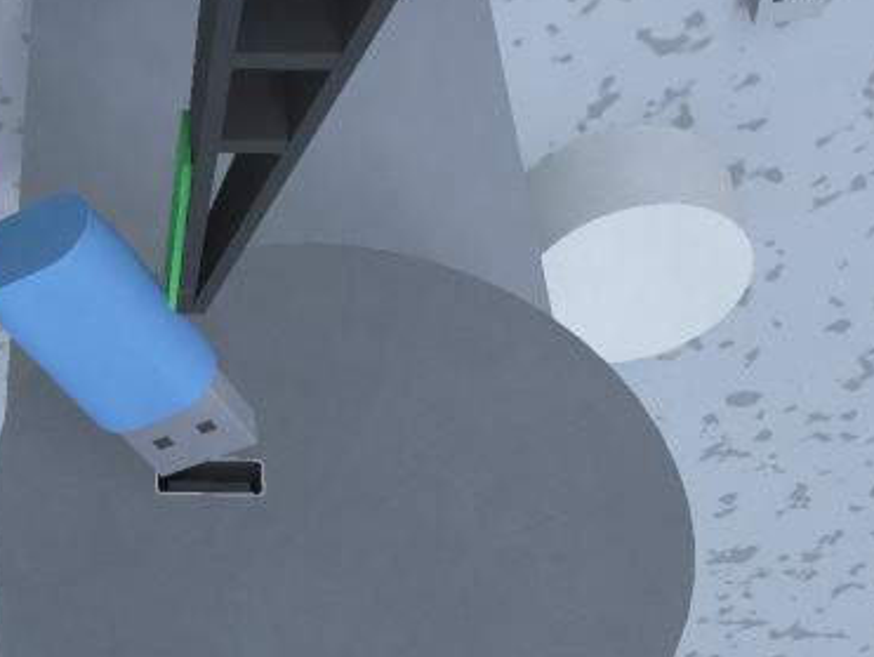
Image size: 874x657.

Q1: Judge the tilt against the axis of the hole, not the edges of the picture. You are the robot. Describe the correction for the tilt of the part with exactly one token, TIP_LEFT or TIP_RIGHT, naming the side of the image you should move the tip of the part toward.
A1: TIP_LEFT
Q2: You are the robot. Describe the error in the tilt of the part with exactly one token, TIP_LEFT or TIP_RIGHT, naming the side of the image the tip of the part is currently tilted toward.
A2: TIP_RIGHT
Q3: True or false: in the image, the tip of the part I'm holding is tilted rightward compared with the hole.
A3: True
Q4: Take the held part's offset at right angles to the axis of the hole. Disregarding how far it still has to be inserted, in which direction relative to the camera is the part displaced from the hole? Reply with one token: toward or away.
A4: toward
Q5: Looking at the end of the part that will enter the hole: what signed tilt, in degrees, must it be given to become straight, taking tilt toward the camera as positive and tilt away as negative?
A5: 6°
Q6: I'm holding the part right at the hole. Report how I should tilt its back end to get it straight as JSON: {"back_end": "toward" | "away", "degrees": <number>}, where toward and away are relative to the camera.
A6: {"back_end": "away", "degrees": 6}
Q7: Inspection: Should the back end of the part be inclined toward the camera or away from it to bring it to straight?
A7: The back end should be inclined 6° away from the camera.
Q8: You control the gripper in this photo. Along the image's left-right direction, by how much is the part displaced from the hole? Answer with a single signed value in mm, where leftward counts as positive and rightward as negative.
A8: +0.7 mm
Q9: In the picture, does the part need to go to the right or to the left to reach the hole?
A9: It needs to go to the right.
